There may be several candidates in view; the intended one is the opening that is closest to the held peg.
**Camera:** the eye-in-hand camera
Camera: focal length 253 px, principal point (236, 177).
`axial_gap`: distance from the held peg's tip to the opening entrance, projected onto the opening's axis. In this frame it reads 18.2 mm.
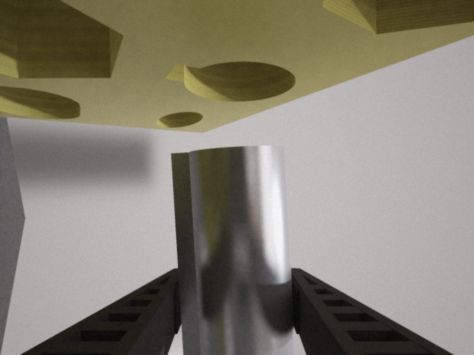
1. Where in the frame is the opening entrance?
(239, 85)
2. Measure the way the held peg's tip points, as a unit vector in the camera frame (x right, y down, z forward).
[-0.05, -1.00, -0.03]
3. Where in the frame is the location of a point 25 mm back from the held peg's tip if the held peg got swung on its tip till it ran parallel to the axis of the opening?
(238, 235)
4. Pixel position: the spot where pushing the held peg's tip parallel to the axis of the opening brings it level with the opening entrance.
(236, 88)
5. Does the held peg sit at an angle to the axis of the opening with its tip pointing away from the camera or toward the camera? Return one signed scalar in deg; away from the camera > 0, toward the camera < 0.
-1
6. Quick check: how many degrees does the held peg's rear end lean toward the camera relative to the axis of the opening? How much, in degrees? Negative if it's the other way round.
-1
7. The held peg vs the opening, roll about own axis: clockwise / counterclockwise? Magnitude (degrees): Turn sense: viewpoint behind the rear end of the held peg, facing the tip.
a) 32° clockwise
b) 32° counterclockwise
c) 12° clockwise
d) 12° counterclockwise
b
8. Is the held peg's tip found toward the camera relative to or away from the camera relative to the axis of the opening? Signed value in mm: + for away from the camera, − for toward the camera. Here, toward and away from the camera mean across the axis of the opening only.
2.3
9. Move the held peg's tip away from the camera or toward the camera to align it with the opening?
toward
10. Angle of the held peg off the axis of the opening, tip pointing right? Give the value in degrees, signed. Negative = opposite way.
-2
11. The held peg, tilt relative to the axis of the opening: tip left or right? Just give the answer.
left
